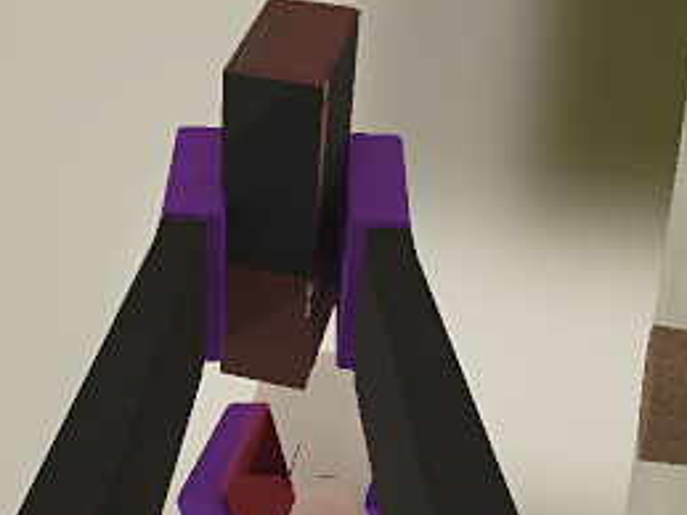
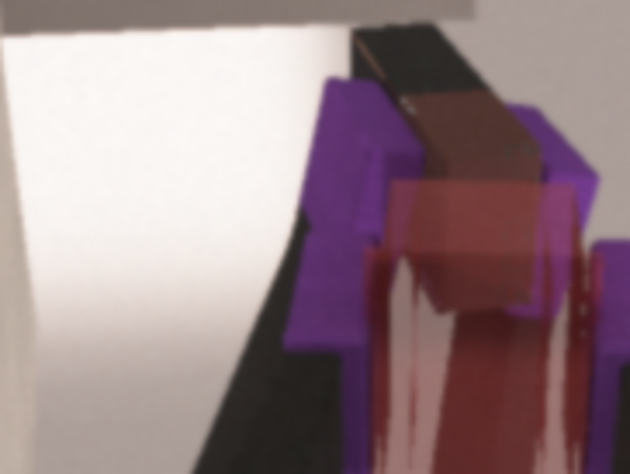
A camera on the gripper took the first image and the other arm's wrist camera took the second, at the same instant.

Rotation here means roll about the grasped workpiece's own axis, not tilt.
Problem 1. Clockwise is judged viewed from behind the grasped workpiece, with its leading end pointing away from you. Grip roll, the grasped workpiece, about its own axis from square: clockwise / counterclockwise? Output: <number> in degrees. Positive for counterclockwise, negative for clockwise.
-13

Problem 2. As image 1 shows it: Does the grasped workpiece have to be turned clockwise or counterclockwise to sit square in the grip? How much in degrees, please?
13 degrees counterclockwise
